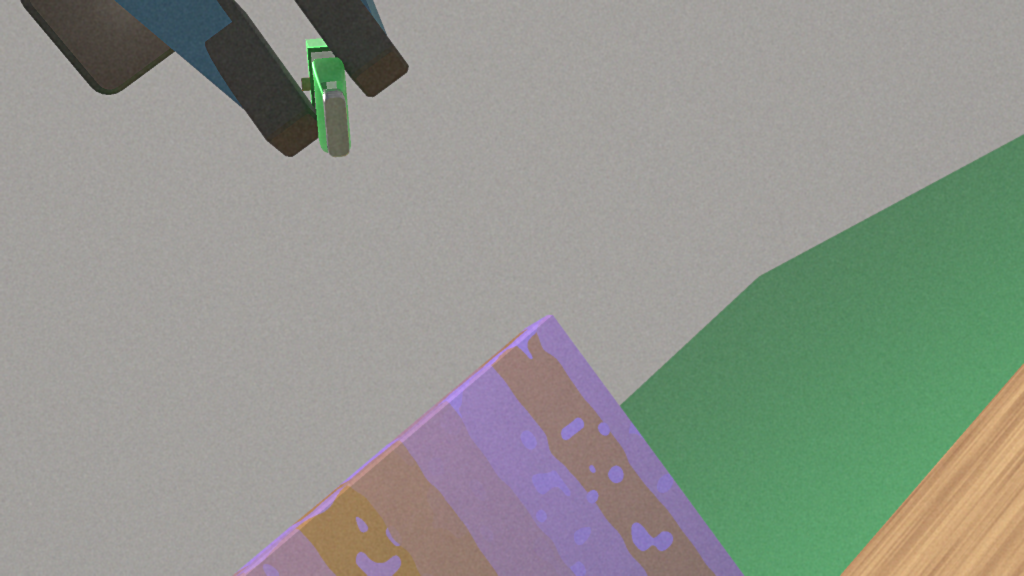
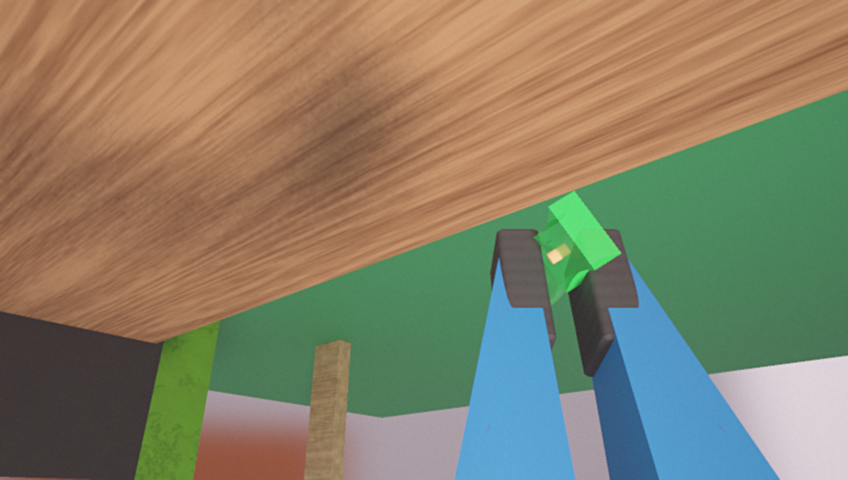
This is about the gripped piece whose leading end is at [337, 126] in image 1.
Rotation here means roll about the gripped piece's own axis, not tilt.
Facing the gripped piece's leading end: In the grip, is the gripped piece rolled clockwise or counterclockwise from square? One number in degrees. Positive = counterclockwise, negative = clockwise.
-32
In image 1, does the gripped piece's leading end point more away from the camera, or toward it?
toward
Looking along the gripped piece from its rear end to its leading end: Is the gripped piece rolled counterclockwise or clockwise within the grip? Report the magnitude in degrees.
counterclockwise, 32°
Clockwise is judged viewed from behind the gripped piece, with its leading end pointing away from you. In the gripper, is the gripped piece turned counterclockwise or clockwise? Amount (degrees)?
counterclockwise, 32°
